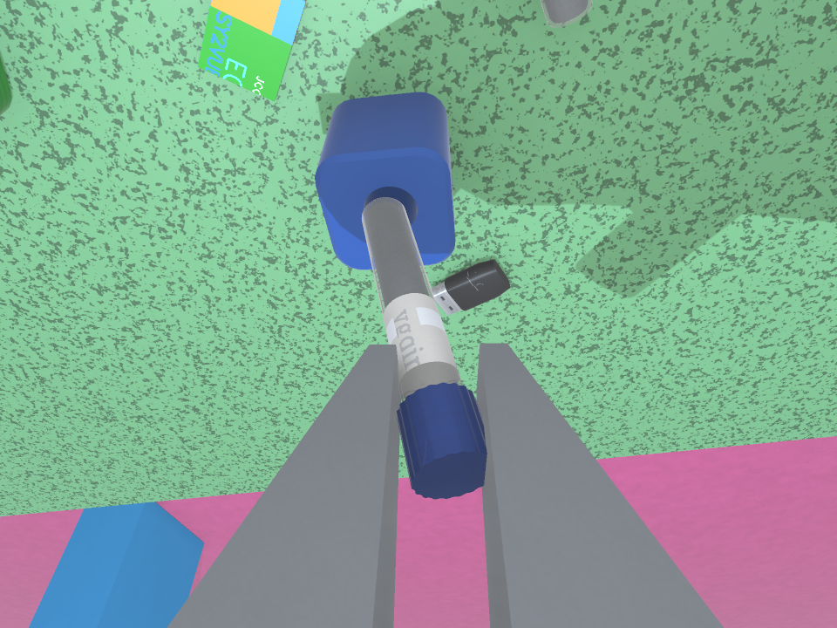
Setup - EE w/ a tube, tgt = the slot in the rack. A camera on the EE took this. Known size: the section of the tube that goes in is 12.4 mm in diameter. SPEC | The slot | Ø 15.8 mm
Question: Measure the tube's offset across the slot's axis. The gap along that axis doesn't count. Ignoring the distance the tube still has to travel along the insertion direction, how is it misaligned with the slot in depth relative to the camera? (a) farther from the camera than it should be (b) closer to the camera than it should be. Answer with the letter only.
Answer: b
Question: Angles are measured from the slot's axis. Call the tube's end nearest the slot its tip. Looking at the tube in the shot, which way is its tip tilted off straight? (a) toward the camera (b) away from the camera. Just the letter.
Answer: b
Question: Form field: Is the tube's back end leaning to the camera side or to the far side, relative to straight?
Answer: The back end leans 2° to the camera side.
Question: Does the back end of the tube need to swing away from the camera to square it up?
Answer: Yes
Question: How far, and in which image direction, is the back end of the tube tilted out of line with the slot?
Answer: 12° to the right
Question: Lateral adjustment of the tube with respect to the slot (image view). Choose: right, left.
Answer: Right
